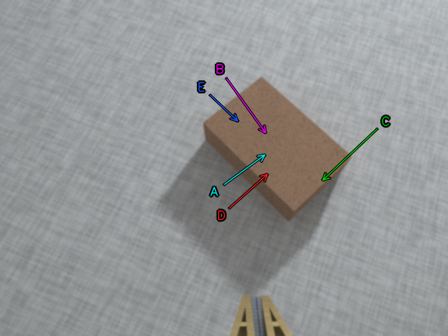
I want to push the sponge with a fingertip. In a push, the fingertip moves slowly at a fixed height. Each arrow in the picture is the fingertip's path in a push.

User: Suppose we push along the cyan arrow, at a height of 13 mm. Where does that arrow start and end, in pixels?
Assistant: From (224, 184) to (264, 155)

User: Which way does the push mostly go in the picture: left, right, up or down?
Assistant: right

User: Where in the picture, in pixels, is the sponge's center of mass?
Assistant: (274, 147)

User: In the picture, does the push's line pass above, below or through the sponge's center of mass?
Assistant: Through it

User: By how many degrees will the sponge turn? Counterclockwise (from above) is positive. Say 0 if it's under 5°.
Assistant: 0
